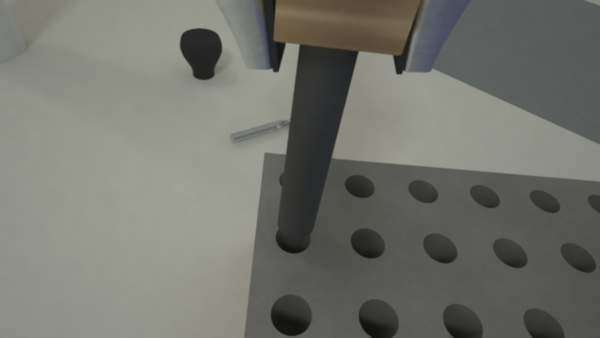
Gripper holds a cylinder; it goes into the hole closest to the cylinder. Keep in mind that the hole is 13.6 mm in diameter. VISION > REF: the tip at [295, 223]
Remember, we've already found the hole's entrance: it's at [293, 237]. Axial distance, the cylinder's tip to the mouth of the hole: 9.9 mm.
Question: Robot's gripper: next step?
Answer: It's lined up and straight, so push it straight in.
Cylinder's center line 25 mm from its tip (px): [304, 177]
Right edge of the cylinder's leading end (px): [314, 226]
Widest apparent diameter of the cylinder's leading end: 37 px
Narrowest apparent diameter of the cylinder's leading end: 30 px
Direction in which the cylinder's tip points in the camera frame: [-0.12, 0.68, 0.72]
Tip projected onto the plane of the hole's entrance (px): [293, 238]
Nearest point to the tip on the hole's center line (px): [295, 223]
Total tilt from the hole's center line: 0 deg
